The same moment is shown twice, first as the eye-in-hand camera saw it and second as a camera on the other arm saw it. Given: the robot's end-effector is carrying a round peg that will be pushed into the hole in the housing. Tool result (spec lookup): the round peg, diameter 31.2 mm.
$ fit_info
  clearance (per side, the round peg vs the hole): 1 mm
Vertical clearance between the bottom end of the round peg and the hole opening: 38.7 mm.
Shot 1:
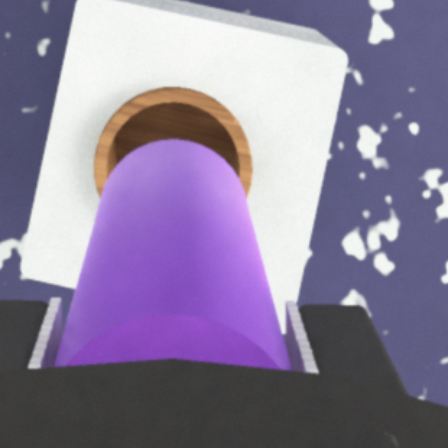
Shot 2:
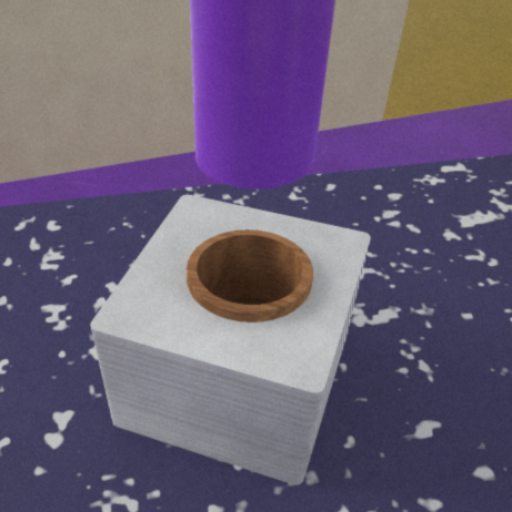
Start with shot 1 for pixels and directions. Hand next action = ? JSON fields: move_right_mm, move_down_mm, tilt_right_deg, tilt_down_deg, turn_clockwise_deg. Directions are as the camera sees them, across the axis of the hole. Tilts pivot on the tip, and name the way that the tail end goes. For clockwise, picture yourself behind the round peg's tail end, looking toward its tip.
{"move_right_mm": -0.4, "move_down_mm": -0.3, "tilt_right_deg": 0, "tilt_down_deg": 0, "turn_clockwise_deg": 0}
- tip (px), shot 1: [173, 213]
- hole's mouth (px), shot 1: [173, 168]
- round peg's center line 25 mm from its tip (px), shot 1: [173, 251]
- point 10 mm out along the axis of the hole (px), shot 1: [172, 178]
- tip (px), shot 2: [254, 155]
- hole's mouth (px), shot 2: [249, 267]
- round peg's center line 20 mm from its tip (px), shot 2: [258, 79]
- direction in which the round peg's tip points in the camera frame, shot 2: [0.01, 0.68, 0.74]
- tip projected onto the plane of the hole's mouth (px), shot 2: [248, 267]
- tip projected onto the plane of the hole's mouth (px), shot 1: [174, 170]
